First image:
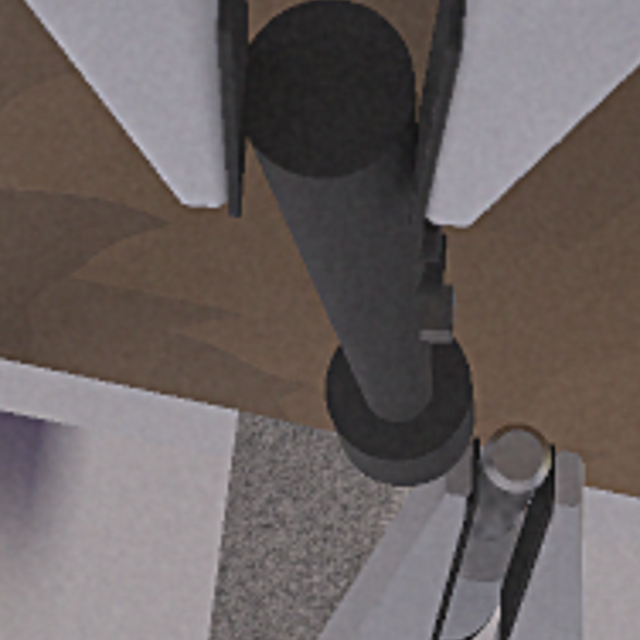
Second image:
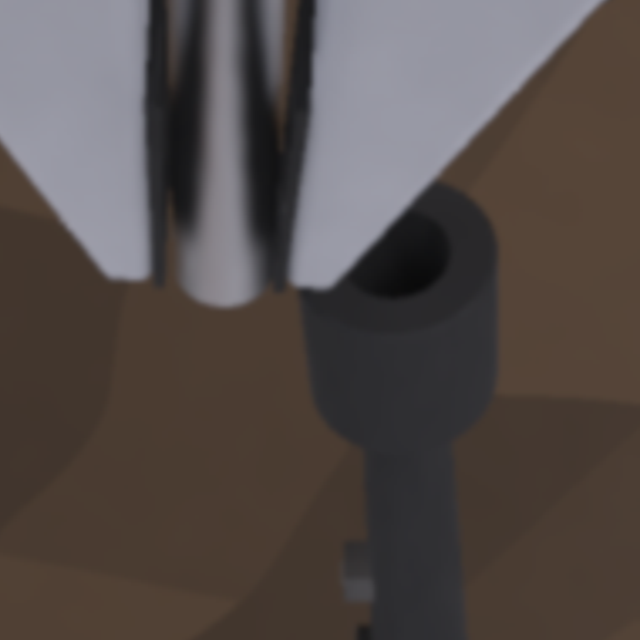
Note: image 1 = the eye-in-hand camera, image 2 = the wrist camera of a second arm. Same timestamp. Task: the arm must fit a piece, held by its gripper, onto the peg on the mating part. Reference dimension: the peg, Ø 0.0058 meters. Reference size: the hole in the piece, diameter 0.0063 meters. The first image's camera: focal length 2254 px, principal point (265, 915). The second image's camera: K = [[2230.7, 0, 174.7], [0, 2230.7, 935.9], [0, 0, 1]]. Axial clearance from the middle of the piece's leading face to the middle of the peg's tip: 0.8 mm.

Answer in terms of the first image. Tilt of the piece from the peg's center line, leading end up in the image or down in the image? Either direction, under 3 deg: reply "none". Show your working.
Leading end at (405, 418)
50 mm back along its center line: (363, 245)
If it were straight, that would be at (453, 249)
The difference has a component of 5.1 px up in the image
At about 16.27 px/mm, that's 5.1 / 16.27 = 0.3 mm
Its back end leans asin(0.3 / 50) = 0° that way
Answer: none

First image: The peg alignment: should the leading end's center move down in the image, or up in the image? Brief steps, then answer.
Leading end at (405, 418), peg at (517, 456)
Gap along the axis ≈ 0.8 mm
Pushed straight on, it lands at (405, 420)
Its miss has a component of 35.7 px up in the image
Scale that way ≈ 11.92 px/mm
Offset = 35.7 / 11.92 = 3.0 mm
Answer: down

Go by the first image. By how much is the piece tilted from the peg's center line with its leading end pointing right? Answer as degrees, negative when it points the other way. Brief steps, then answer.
Leading end at (405, 418)
50 mm back along its center line: (363, 245)
If it were straight, that would be at (453, 249)
The difference has a component of 89.1 px left
At about 16.22 px/mm, that's 89.1 / 16.22 = 5.5 mm
Its back end leans asin(5.5 / 50) = 6° that way, so its leading end points right
Answer: +6
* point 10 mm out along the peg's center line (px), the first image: (531, 432)
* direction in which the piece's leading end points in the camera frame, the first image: [0.11, -0.01, 0.99]
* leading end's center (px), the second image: (396, 254)
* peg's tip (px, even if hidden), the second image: (224, 272)
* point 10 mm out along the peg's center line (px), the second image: (224, 377)
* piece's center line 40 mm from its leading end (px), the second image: (417, 607)
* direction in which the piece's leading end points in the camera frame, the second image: [-0.13, -0.37, -0.92]
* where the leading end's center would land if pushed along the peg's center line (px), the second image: (397, 245)
